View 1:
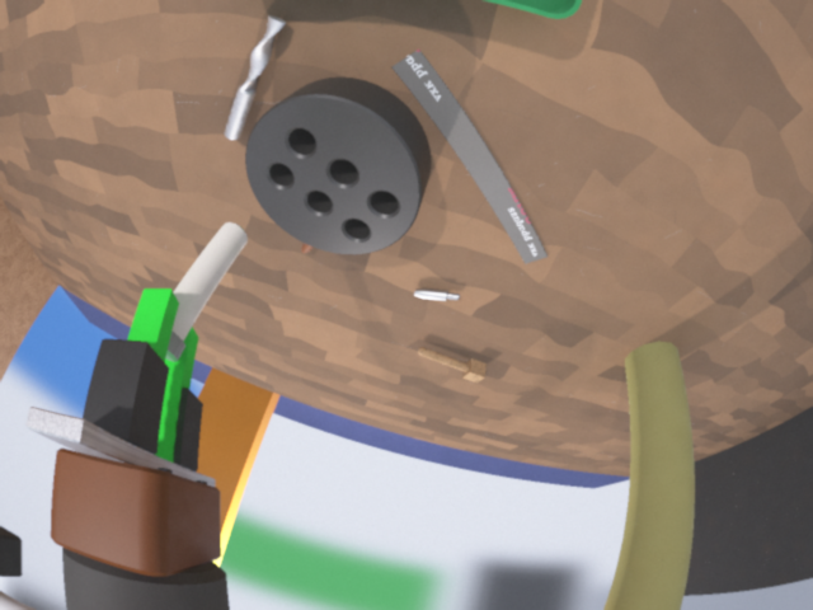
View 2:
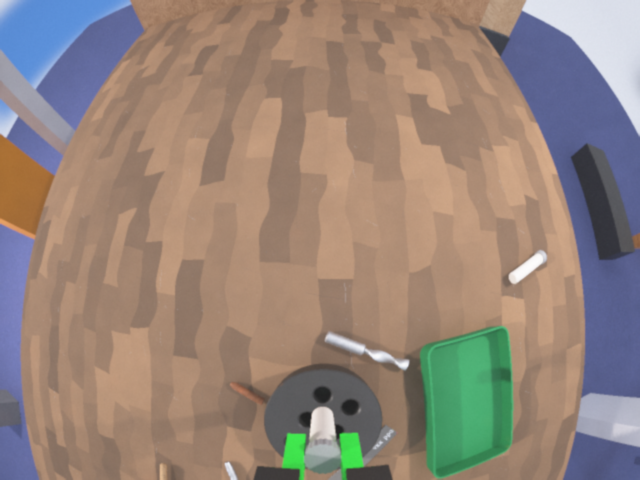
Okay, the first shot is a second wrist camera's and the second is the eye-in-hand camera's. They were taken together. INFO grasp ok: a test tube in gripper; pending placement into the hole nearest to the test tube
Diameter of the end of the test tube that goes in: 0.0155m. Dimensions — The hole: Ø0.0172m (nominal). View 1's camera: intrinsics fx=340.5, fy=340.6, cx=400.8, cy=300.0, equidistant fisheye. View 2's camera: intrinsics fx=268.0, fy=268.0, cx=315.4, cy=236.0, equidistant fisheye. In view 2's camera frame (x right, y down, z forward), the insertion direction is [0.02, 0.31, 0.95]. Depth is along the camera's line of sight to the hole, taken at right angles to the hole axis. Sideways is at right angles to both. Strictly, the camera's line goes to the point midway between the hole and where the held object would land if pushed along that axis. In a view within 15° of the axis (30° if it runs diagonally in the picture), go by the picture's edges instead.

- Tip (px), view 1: (235, 232)
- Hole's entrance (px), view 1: (280, 176)
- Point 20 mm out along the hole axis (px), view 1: (264, 194)
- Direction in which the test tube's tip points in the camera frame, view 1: [0.22, -0.77, 0.60]
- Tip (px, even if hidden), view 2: (322, 415)
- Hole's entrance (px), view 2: (322, 395)
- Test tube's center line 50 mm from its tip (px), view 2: (322, 442)
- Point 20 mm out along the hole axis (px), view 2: (322, 401)
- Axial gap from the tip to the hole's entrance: 53.8 mm
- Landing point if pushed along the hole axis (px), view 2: (322, 397)
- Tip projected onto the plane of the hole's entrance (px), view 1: (282, 176)
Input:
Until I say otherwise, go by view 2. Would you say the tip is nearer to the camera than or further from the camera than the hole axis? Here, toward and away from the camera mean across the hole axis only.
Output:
Further
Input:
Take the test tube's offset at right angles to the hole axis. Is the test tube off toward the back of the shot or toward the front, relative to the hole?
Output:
Toward the back
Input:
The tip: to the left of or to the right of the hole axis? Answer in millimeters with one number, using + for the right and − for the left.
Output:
+0.1
